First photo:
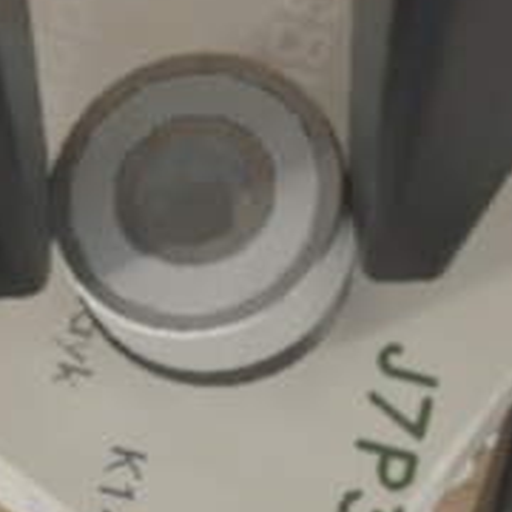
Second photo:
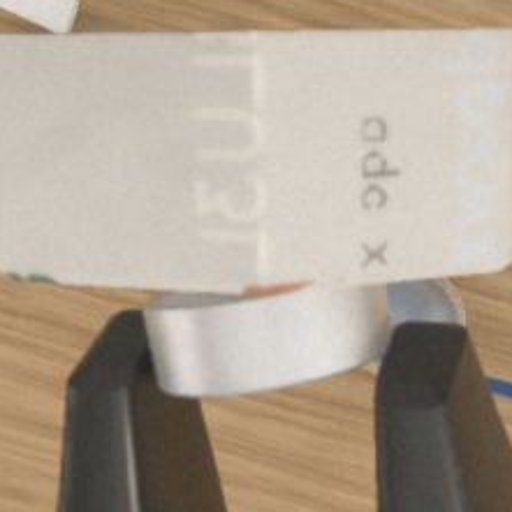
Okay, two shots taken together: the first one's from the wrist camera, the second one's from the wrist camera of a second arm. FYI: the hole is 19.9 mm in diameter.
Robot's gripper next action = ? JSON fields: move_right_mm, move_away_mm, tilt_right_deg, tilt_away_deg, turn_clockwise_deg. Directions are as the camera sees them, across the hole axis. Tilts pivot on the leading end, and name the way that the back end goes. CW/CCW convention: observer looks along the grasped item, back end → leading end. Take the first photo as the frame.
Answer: {"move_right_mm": 0.0, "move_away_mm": 0.0, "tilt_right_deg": 10, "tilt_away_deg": 0, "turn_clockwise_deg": 0}
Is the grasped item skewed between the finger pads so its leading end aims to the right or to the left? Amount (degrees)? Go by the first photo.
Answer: right, 10°
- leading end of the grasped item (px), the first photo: x=213, y=233
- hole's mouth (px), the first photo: x=214, y=251
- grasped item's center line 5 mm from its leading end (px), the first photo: x=199, y=203
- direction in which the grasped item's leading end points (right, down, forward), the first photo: [0.14, 0.16, 0.98]
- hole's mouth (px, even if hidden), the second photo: x=260, y=241
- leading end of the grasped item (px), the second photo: x=261, y=281
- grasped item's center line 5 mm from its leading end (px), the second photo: x=273, y=342
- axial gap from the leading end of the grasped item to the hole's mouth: 3 mm
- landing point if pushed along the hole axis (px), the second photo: x=260, y=241
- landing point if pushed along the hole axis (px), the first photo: x=214, y=251
